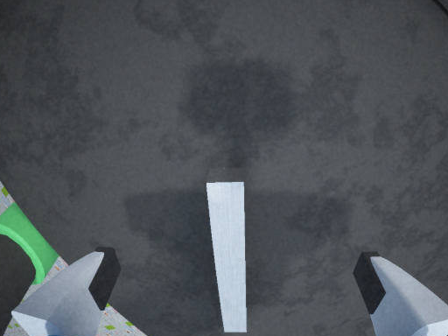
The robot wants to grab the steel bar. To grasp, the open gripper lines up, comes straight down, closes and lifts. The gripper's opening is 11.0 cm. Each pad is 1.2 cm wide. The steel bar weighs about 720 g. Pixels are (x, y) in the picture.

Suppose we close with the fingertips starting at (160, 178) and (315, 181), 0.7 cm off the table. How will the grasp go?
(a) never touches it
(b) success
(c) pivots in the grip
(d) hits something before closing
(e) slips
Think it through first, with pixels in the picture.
Way in: clear.
The fingers overlap it by 1.5 cm from their tips.
Width at the pads: 2.3 cm
Once gripped, the pads press on it head-on.
Weight: about 720 g
Center of mass: (231, 268), 8.5 cm horizontally from the middle of where it's gripped
That's more twist than the pads can resist.
Answer: c
